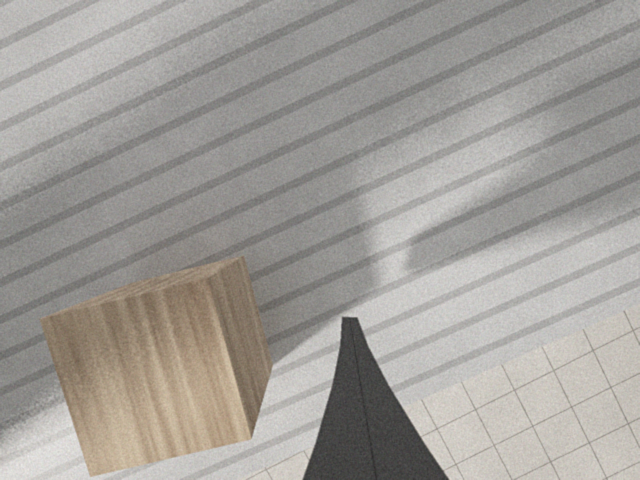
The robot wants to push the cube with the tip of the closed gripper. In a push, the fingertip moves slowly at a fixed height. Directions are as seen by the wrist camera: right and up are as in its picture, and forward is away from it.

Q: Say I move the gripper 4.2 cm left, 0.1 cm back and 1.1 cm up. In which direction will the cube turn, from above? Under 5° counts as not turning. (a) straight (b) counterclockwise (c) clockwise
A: b

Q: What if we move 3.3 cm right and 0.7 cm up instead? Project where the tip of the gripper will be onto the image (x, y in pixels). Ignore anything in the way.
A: (453, 307)

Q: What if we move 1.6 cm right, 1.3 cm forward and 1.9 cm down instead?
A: (390, 377)
